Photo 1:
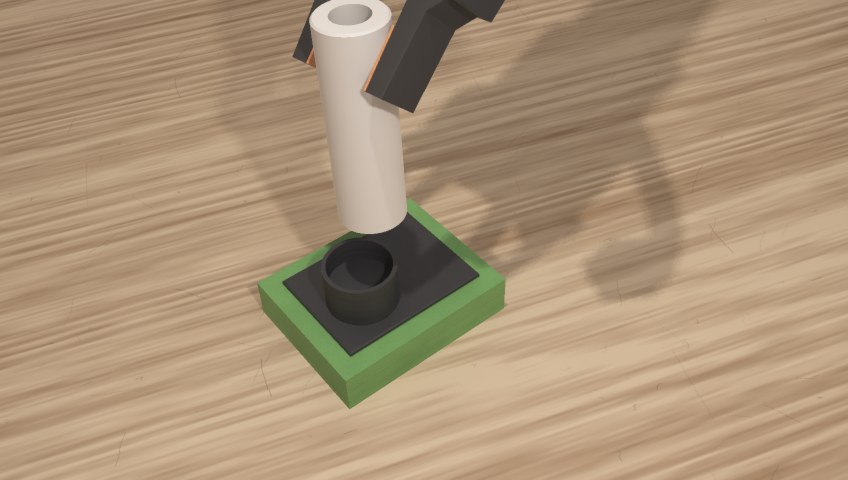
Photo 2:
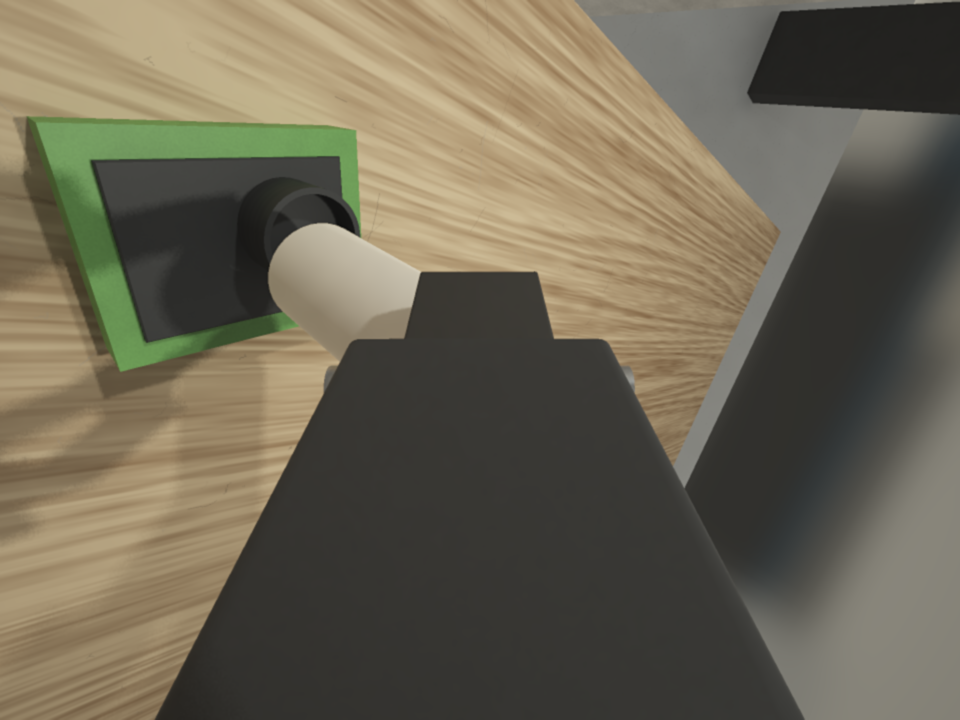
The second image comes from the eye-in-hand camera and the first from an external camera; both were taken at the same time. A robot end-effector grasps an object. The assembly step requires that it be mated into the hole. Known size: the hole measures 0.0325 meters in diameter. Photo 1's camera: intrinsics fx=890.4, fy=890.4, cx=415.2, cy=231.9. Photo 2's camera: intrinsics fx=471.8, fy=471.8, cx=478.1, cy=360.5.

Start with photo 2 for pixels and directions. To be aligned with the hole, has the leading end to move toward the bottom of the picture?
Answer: no
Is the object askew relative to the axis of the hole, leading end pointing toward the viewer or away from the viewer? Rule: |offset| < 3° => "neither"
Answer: neither
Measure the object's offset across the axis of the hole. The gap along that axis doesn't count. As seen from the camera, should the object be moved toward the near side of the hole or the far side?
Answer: far
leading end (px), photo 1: (372, 210)
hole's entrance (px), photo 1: (359, 264)
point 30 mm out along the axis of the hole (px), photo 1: (354, 219)
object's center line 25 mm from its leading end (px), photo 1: (367, 168)
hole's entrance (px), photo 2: (315, 240)
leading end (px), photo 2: (320, 274)
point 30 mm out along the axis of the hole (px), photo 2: (360, 262)
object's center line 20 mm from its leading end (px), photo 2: (353, 298)
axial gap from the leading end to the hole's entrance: 0.026 m
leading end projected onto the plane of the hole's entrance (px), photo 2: (284, 254)
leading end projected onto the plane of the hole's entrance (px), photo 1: (375, 249)
